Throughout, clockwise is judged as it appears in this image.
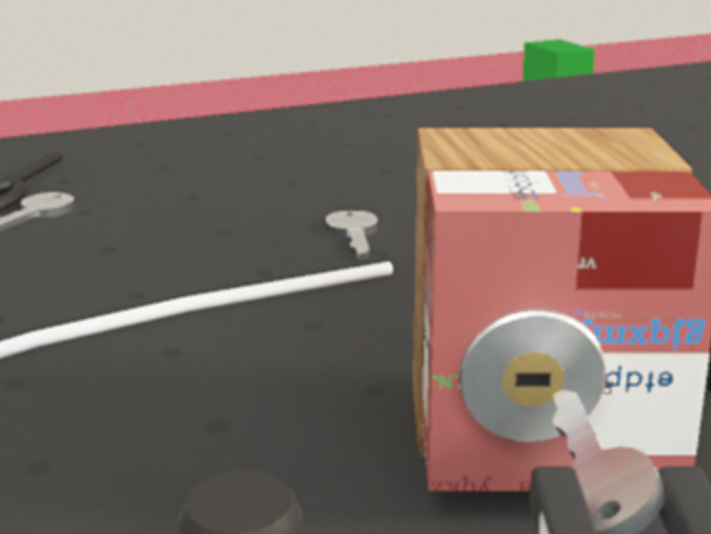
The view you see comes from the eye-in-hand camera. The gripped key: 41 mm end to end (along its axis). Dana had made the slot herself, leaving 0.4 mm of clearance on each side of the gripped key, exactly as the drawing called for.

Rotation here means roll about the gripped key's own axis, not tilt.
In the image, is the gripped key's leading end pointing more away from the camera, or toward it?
Away
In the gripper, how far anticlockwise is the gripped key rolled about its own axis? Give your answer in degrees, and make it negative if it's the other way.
+30
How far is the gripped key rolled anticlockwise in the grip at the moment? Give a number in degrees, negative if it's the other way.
+30
